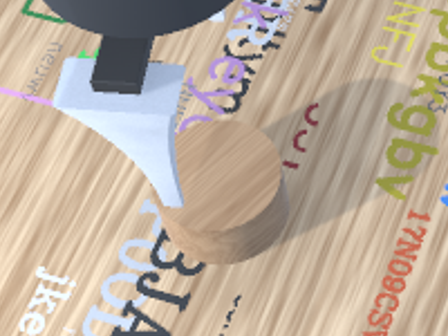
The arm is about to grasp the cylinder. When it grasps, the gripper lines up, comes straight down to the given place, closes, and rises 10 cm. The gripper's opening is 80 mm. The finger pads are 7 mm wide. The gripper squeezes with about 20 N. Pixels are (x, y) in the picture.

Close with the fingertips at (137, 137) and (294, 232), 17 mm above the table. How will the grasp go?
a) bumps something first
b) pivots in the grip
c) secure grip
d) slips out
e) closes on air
c
